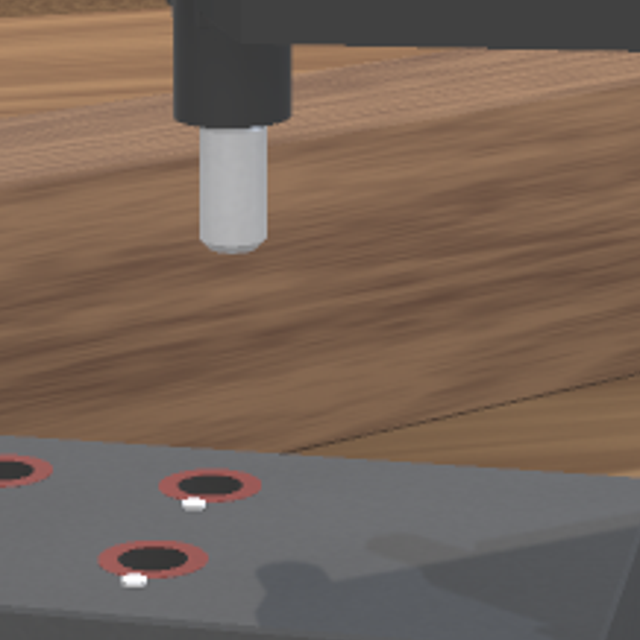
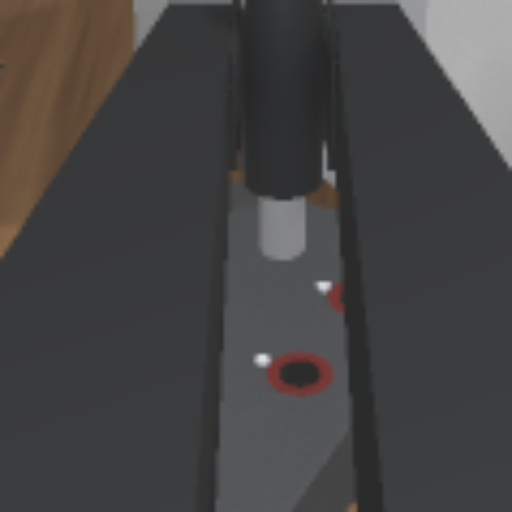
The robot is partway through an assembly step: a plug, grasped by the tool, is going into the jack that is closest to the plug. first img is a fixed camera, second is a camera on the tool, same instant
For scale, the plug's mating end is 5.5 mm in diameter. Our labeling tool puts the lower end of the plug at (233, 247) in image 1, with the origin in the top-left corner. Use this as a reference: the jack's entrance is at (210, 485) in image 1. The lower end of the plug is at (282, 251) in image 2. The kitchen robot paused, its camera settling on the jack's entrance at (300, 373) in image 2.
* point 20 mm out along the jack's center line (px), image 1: (208, 260)
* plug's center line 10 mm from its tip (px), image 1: (232, 128)
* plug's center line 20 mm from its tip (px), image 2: (282, 113)
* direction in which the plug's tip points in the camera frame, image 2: [0.00, 0.90, 0.44]
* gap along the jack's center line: 21.6 mm
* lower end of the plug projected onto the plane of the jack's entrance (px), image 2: (281, 381)
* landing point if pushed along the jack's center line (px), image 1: (234, 493)
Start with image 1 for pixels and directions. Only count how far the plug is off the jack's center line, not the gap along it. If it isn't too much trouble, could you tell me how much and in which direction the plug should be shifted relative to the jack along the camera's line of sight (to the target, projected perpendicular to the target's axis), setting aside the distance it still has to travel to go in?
2.0 mm away from the camera
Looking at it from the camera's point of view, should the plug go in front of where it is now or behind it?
behind
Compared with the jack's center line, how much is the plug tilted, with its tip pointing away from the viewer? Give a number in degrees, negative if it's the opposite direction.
0.0
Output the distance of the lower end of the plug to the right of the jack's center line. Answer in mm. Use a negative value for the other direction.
2.1
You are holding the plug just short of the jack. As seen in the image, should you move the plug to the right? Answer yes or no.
No
